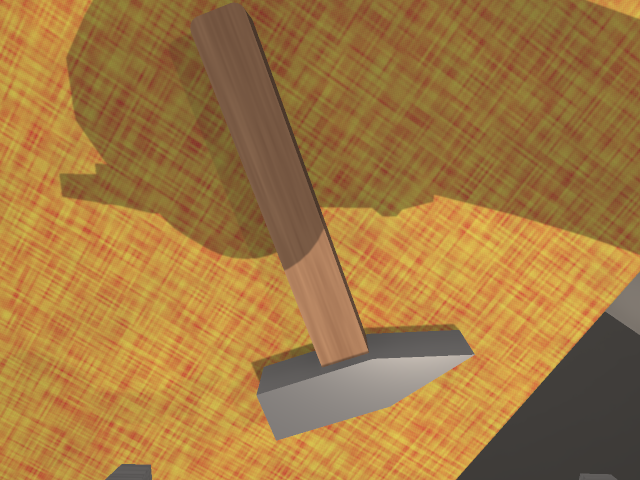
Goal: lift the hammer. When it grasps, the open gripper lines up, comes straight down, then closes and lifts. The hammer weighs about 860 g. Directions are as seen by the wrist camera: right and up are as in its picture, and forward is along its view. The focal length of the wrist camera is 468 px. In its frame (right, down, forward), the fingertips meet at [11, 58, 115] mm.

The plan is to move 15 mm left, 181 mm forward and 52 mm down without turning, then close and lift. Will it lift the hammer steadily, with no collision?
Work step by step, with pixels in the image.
Open fingertips: [230, 412] and [395, 415]
Their height above the table: 10 mm
Way in: clear.
The fingers overlap it by 22 mm from their tips.
They meet a corner or a slope.
That's too steep for friction to hold.
Answer: No.

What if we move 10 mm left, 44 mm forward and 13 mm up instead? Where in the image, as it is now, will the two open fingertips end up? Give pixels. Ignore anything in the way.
[167, 370] and [476, 375]
